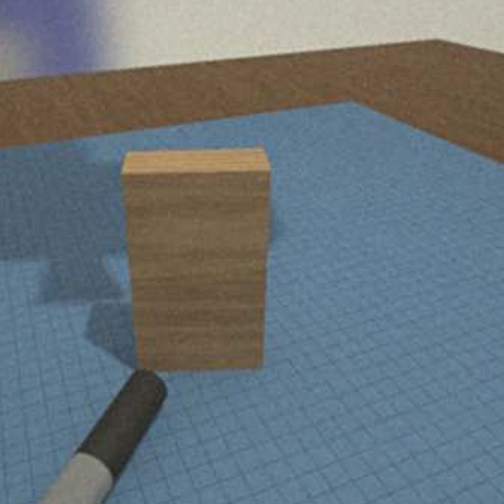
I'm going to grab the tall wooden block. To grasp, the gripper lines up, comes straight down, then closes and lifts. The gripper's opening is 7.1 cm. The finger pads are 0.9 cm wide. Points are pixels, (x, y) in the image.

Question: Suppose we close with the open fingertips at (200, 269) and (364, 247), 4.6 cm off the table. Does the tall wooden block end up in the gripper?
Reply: No.
